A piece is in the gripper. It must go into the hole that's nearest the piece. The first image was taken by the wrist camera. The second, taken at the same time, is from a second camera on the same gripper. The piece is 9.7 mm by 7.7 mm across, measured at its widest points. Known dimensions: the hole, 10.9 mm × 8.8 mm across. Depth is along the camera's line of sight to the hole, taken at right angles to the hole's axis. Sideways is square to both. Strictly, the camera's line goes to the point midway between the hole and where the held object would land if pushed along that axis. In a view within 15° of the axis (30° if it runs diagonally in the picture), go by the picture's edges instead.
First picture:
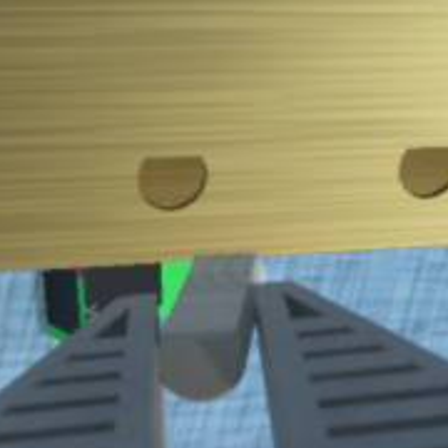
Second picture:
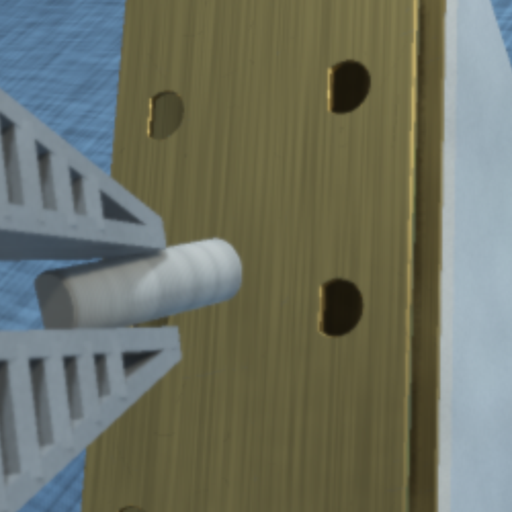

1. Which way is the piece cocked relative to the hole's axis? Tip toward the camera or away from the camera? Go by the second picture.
Toward
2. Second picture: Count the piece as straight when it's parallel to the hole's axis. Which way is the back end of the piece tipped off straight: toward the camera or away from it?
The back end is tipped away from the camera.
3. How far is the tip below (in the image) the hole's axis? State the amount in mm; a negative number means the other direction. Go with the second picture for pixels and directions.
0.8
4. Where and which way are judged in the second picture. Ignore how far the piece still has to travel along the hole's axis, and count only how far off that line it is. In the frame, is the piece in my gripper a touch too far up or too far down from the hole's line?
down
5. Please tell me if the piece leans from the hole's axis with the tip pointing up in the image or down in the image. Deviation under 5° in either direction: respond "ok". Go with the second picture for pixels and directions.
Up
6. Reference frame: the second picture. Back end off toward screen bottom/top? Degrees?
Toward screen bottom, 21.3°
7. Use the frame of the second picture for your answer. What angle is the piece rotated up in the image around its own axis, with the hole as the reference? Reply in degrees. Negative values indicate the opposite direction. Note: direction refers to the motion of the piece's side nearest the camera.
6.7
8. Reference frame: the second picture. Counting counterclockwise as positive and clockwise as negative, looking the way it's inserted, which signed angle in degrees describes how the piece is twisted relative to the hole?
6.7°
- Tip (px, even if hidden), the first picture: (228, 273)
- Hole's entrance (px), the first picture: (172, 177)
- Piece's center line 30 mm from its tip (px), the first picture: (202, 348)
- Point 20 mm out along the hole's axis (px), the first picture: (200, 226)
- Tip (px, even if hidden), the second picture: (219, 269)
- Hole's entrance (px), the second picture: (336, 307)
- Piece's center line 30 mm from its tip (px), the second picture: (71, 303)
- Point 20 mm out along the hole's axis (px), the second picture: (282, 287)
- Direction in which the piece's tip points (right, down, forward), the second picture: [0.61, -0.13, 0.78]
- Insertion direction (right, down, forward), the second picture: [0.49, 0.22, 0.85]
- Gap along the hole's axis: 38.1 mm
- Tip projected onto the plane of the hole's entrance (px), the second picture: (331, 310)
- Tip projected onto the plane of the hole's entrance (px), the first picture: (169, 172)
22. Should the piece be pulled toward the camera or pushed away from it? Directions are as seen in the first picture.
pushed
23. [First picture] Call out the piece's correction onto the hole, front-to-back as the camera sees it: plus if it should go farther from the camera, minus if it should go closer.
+1.1 mm
